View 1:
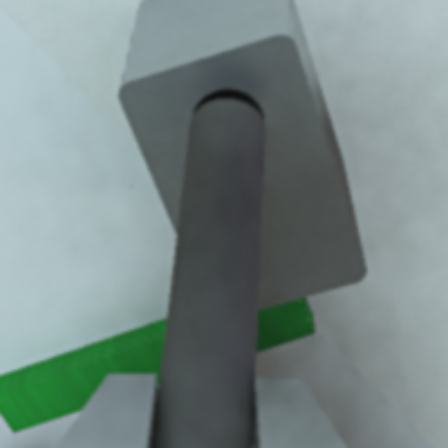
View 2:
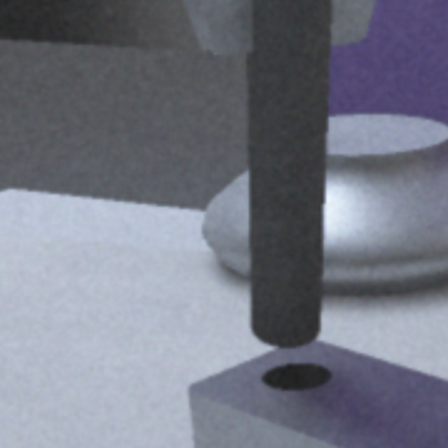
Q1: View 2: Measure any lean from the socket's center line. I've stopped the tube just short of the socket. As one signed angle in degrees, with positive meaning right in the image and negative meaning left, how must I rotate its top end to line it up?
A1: -4°

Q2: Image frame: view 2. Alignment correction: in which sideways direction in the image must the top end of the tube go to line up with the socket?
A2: Left

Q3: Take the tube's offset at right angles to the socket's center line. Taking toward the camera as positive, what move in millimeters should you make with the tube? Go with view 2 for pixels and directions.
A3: 3 mm

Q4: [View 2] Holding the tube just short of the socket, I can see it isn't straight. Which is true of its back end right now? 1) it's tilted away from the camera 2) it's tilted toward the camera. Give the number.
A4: 2

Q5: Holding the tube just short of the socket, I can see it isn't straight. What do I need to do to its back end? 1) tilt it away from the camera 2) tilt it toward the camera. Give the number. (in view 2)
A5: 1

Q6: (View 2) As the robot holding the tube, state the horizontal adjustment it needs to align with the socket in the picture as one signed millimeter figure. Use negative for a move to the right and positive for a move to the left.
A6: -1 mm

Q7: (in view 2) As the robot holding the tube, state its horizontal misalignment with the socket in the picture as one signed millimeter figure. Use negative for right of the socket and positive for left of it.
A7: +1 mm

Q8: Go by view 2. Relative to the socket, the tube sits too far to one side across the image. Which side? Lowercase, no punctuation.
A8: left
